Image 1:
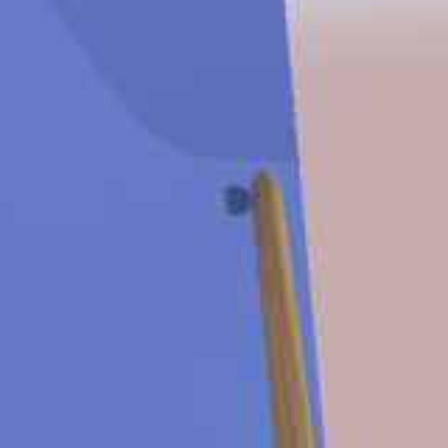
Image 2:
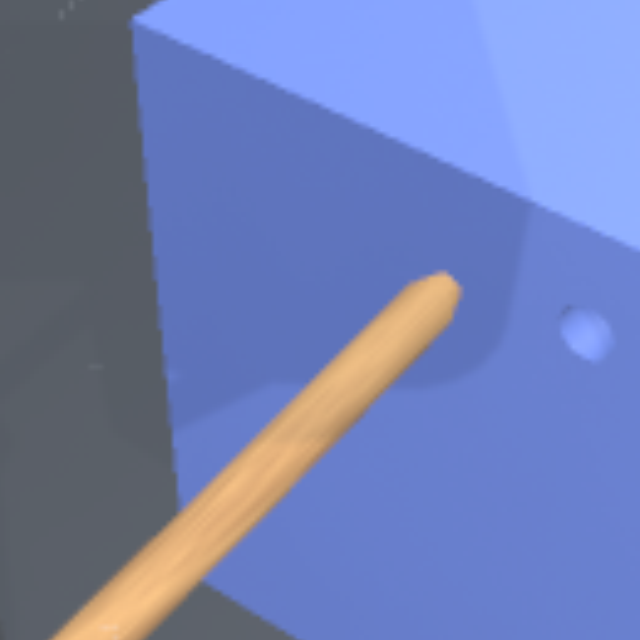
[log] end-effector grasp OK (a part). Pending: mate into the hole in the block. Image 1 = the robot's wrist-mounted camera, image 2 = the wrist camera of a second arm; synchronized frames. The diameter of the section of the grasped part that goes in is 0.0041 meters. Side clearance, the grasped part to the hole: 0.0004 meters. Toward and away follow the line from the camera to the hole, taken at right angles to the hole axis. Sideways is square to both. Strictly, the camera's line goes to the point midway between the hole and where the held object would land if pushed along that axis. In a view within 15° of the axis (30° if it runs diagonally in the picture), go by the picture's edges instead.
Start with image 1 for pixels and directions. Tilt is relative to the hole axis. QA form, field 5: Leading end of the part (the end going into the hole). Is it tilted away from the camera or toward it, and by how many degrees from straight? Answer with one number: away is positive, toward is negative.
-4°

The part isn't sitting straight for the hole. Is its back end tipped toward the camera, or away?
Away

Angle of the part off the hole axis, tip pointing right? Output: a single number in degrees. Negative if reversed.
2

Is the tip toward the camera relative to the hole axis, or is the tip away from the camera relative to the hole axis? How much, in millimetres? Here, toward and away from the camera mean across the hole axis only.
8 mm toward

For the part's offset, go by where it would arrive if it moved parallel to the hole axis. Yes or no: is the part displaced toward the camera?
Yes
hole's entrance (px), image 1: (235, 201)
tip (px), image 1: (264, 176)
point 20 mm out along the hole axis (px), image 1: (248, 312)
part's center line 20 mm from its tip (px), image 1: (277, 301)
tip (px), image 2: (446, 287)
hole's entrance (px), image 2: (586, 333)
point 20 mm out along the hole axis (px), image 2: (419, 485)
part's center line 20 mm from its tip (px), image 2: (283, 453)
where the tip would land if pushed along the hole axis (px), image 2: (496, 245)
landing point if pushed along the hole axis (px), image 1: (259, 147)
